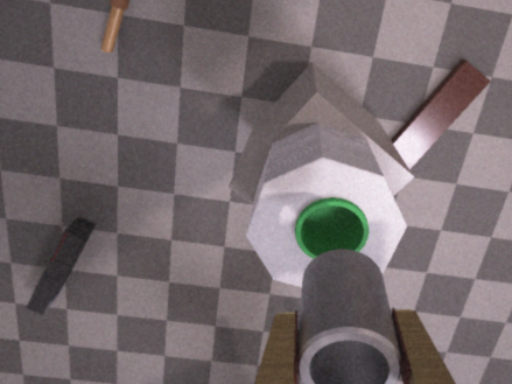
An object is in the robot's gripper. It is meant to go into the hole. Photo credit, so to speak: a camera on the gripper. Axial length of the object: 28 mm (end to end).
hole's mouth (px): (332, 233)
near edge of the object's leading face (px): (338, 249)
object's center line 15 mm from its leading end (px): (345, 323)
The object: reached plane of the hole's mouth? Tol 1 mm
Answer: no
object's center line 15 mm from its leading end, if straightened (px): (348, 323)
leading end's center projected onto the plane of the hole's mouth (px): (333, 219)
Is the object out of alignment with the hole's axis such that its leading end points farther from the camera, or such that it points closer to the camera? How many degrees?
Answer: 0°
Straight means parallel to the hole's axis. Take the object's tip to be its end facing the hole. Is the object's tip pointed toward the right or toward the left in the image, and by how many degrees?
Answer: Toward the right, 3°
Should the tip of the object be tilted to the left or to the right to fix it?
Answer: The tip should be tilted to the left.
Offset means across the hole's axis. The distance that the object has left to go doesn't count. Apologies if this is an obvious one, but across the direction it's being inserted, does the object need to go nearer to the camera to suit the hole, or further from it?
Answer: further
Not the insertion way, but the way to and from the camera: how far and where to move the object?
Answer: 7.1 mm farther from the camera
